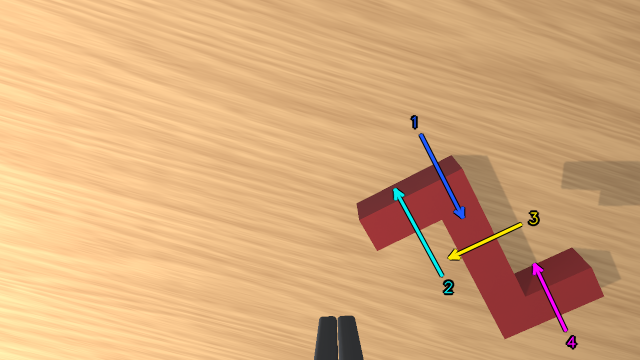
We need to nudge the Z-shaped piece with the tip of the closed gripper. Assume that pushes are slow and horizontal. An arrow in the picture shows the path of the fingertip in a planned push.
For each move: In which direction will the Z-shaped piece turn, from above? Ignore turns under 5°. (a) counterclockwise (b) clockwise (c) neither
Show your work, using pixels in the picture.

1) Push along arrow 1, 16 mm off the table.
Center of mass: (478, 249)
Path: (421, 135) to (462, 216)
The line of the push goes through the center of mass.
That leaves almost no lever to turn it.
Answer: c
